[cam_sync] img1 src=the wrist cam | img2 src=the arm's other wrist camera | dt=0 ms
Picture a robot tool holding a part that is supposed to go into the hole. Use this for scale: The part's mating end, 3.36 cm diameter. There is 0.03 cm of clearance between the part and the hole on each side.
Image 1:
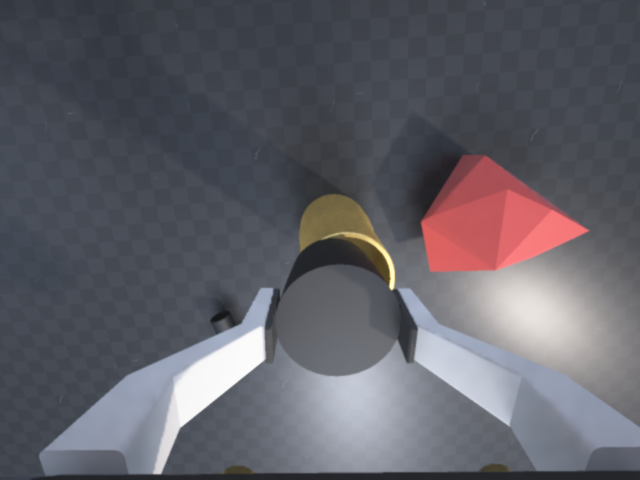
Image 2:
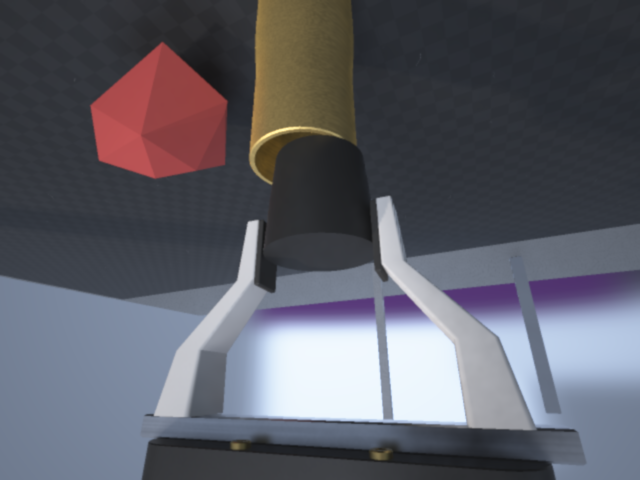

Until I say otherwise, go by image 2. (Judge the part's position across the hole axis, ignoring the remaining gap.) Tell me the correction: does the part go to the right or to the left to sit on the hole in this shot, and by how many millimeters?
To the left, 6 millimeters

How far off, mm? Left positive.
-6 mm

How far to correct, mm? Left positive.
6 mm

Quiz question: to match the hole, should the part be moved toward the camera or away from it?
Away from it

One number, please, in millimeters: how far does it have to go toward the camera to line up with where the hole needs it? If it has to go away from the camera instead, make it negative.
-1 mm
